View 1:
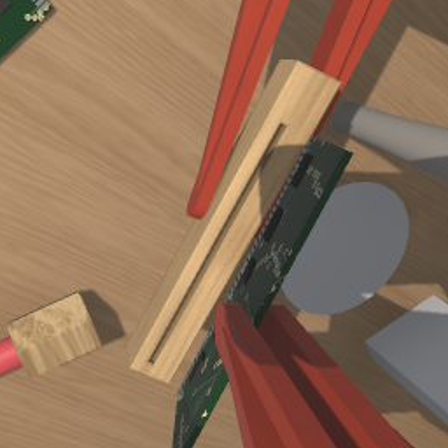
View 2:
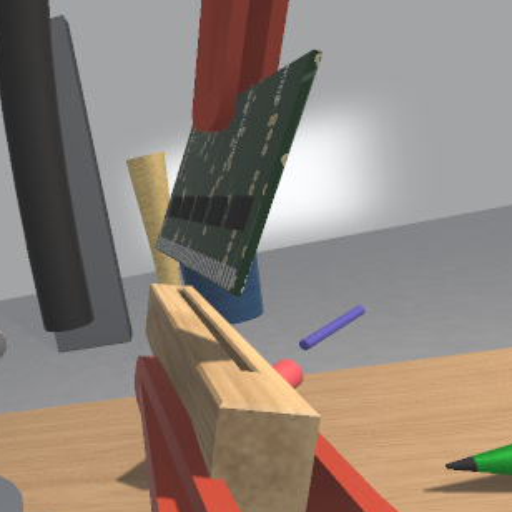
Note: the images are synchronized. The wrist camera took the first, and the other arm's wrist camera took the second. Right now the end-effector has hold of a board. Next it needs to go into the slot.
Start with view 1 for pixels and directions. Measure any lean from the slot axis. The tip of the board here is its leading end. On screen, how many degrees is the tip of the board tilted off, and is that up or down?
4°, down

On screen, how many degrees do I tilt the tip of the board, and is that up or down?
4°, up

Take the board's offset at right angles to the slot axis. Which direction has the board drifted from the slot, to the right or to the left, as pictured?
It has drifted to the right.

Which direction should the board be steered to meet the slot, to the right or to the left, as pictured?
It should be steered to the left.

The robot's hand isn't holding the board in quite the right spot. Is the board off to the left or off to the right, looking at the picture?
It's off to the right.

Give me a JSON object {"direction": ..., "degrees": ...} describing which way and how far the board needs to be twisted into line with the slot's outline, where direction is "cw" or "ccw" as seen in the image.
{"direction": "cw", "degrees": 3}

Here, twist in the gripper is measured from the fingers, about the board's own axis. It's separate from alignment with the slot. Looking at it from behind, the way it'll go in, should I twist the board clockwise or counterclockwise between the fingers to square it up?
counterclockwise

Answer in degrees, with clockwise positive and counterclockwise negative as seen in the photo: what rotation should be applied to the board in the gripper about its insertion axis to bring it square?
-21°

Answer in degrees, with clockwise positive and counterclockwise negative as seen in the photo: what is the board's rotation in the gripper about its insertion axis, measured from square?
+21°

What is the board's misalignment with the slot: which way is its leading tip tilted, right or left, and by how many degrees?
Right, 11 degrees

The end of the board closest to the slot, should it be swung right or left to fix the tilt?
It should be swung left.

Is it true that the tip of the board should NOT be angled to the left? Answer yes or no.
no

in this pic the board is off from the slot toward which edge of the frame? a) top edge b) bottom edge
b

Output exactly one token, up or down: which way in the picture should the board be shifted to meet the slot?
up

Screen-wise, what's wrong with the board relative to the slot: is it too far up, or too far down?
It's too far down on the screen.
